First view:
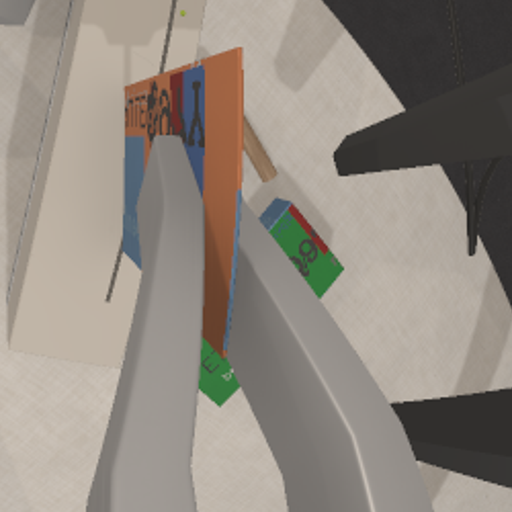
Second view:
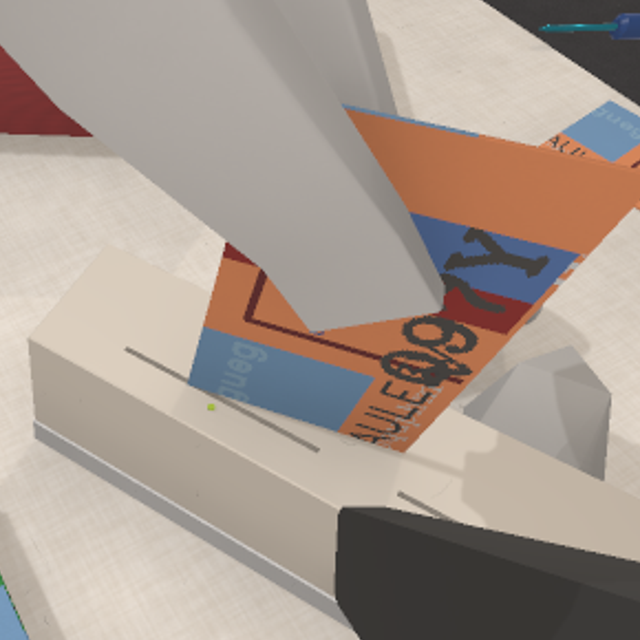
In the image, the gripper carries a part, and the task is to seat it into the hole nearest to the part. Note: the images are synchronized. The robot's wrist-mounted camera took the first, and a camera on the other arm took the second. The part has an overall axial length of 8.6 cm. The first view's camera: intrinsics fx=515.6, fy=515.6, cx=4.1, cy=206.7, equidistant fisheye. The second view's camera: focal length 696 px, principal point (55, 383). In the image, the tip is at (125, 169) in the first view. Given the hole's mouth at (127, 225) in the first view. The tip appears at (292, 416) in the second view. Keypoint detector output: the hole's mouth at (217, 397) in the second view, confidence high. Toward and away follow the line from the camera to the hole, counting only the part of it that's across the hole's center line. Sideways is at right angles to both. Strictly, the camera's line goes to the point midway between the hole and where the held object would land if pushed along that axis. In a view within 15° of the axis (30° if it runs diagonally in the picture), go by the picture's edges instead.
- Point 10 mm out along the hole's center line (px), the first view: (134, 231)
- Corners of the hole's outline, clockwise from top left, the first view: (143, 147), (147, 148), (110, 300), (105, 299)
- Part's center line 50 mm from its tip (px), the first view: (173, 185)
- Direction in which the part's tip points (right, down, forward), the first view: [0.00, -0.15, 0.99]
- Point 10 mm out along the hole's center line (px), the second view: (225, 376)
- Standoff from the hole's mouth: 0.1 mm
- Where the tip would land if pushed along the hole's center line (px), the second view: (292, 417)
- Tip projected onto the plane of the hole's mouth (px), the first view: (125, 169)
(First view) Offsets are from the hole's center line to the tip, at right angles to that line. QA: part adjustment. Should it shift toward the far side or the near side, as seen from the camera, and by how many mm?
Far side, 10.1 mm
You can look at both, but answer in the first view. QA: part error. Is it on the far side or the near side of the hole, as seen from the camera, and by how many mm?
Near side, 10.1 mm
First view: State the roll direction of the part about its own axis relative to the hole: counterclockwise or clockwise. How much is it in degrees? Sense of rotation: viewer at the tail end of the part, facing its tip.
Counterclockwise, 12 degrees
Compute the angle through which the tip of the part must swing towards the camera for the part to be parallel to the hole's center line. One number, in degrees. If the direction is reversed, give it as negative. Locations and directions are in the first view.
0
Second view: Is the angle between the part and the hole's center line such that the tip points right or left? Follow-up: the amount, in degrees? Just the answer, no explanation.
0 degrees
